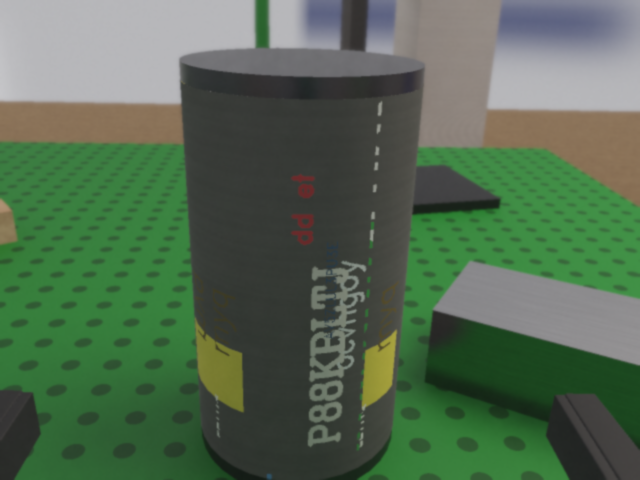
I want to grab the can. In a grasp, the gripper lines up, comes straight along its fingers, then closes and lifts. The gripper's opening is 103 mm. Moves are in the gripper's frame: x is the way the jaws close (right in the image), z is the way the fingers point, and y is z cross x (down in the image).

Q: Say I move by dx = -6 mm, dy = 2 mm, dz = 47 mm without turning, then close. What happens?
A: It slips out as the fingers close.
